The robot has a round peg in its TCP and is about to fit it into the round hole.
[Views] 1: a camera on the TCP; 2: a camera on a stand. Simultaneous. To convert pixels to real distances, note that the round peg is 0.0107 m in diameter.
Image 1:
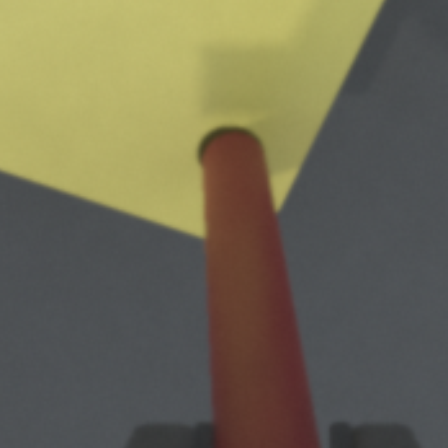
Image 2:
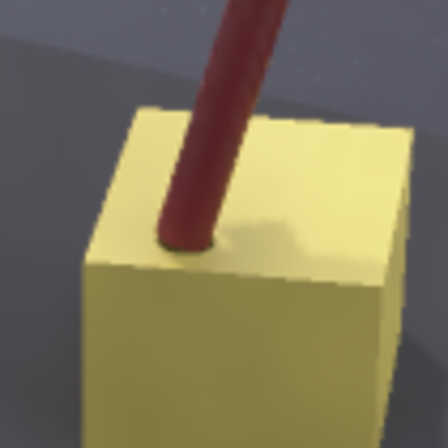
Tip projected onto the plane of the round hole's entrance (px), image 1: [234, 158]
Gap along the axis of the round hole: 1.5 mm

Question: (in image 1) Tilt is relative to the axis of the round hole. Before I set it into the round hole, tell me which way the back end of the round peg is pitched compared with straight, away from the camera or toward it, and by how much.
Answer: Toward the camera by 14°

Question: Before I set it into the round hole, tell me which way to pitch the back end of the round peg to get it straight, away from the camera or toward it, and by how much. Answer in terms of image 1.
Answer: Away from the camera by 14°
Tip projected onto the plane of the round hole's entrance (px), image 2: [182, 242]
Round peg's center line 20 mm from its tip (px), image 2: [212, 144]
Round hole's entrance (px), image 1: [230, 154]
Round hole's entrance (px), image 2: [185, 240]
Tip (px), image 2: [182, 235]
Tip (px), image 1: [234, 164]
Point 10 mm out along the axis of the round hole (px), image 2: [187, 192]

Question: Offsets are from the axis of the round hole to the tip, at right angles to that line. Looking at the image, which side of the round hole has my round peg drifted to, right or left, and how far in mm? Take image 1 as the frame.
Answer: Right, 0.7 mm

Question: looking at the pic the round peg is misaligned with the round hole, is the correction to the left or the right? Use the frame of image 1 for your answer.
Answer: to the left

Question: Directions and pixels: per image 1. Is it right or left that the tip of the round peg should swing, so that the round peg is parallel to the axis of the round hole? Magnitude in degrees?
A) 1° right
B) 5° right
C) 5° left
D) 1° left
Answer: B

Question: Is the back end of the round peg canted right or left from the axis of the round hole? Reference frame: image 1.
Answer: Right
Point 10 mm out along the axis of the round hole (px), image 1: [227, 198]
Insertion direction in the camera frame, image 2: [-0.01, 0.85, 0.53]

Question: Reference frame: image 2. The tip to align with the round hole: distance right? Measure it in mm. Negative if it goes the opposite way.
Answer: +0.6

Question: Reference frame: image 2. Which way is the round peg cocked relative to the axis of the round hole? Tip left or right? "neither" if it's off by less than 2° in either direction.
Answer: Left
